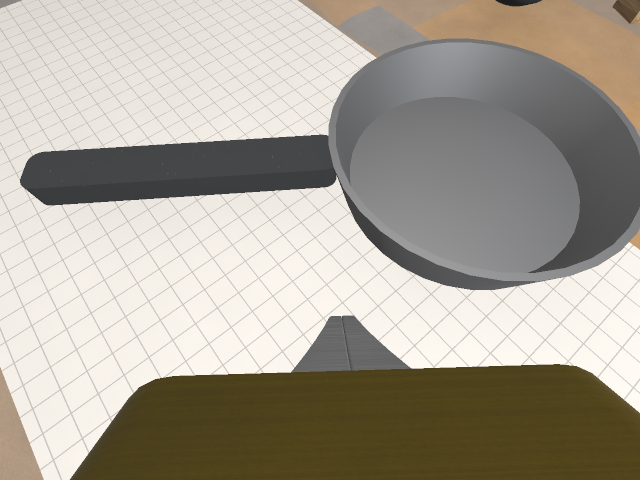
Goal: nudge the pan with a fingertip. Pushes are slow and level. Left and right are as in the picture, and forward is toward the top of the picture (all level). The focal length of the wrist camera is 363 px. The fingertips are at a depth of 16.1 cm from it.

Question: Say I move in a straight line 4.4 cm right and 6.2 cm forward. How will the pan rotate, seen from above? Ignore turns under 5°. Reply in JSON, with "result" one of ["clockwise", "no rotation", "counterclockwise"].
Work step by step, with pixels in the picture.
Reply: The push goes from (341, 319) to (422, 201).
In the picture, it goes mostly up.
The center of mass is at (443, 168). Projected to the push's height, it's at (440, 173).
The push's line passes through the center of mass.
Pushing up, through the center of mass, slides it with almost no turn.
Answer: {"result": "no rotation"}
